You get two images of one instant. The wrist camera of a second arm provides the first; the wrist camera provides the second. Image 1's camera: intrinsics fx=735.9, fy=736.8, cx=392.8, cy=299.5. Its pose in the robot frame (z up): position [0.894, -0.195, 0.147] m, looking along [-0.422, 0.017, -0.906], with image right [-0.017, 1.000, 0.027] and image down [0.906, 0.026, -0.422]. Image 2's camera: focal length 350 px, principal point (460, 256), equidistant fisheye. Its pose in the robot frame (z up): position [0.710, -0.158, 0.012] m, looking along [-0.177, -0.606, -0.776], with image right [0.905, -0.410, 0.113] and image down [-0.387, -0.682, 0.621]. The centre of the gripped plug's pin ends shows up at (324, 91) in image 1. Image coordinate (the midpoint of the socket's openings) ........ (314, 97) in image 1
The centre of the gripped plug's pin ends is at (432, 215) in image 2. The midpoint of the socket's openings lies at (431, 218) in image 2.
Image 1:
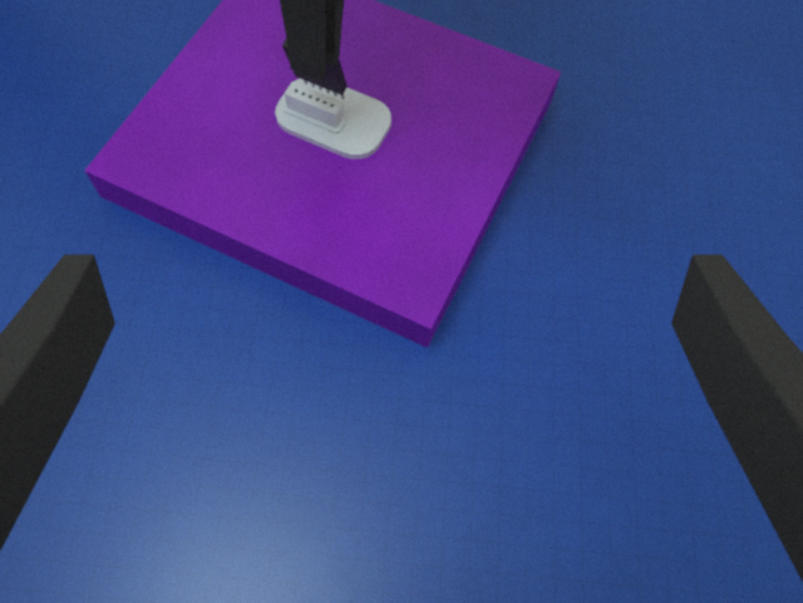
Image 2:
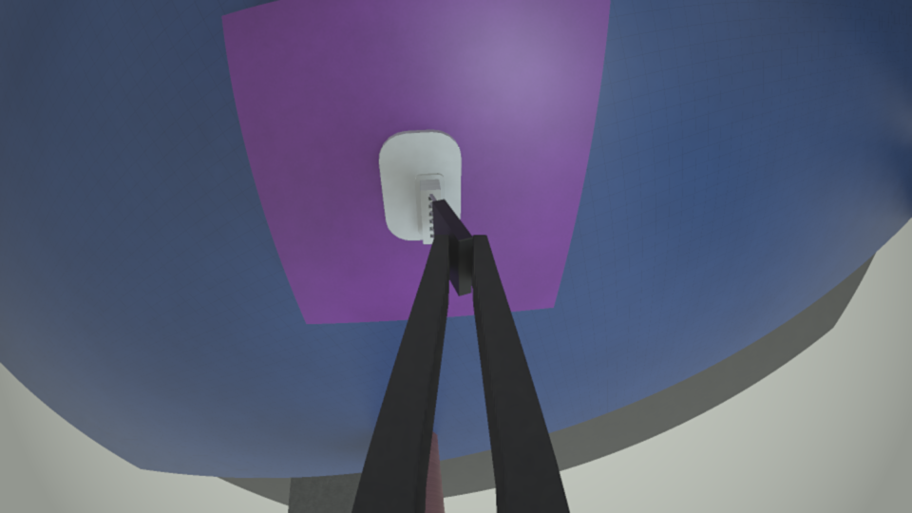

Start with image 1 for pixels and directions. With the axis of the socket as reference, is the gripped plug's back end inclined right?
No
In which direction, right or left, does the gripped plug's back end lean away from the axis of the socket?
Left
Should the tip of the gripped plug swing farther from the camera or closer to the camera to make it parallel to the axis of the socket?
Closer
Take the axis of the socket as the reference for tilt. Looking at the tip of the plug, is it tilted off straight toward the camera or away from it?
Away
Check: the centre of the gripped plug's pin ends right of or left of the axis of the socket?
Right
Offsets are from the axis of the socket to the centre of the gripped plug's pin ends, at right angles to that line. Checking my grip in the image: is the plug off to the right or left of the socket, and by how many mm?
Right, 4.8 mm
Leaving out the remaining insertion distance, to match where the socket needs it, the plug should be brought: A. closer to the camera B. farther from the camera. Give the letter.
B
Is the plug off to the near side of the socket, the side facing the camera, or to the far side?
near
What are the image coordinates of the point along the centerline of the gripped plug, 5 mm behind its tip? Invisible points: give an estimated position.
(322, 85)
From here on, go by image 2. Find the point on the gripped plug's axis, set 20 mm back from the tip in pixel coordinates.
(450, 245)
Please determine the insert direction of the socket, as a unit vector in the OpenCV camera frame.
[-0.11, -0.62, 0.78]
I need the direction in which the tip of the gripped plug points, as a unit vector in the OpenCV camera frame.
[-0.37, -0.57, 0.73]
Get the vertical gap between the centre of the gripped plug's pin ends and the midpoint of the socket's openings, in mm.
7.5
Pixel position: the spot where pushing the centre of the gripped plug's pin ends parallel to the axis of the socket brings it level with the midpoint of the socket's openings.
(431, 205)
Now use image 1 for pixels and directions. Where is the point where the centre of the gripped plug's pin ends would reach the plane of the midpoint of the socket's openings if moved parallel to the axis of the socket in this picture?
(325, 102)
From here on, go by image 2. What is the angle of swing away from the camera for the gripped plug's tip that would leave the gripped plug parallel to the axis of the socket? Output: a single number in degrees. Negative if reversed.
0
